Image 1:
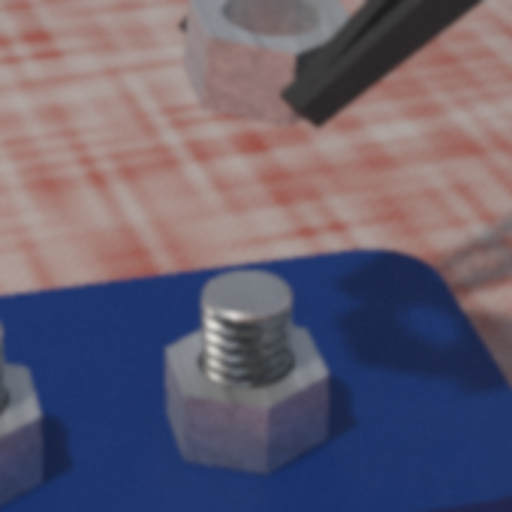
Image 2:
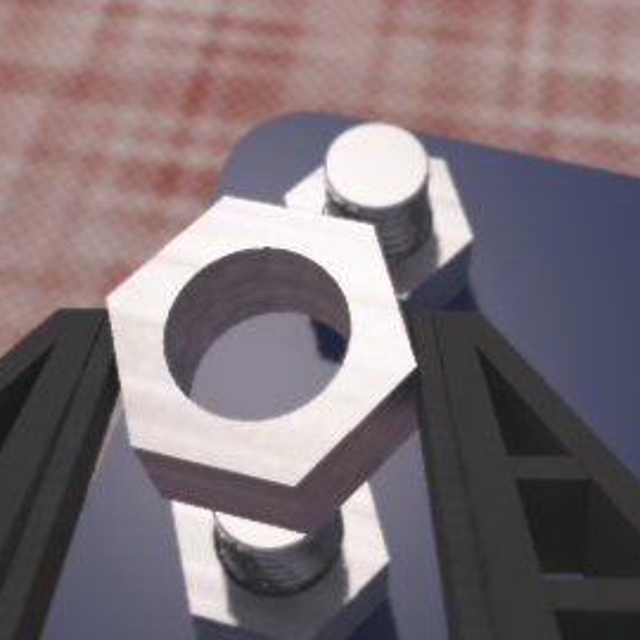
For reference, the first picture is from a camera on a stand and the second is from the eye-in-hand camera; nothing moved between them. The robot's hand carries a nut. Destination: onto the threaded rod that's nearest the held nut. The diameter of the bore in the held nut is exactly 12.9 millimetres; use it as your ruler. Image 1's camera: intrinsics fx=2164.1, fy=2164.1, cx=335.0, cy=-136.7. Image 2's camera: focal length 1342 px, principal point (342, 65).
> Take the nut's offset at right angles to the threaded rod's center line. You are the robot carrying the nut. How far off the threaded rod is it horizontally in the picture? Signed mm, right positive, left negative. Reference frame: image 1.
+2 mm

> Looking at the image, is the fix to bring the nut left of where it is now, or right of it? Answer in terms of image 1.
The fix is to bring it left.

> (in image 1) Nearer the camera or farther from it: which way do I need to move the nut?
Nearer the camera.

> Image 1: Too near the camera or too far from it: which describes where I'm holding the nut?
Too far from it.

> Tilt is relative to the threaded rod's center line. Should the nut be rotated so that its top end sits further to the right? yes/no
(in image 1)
no
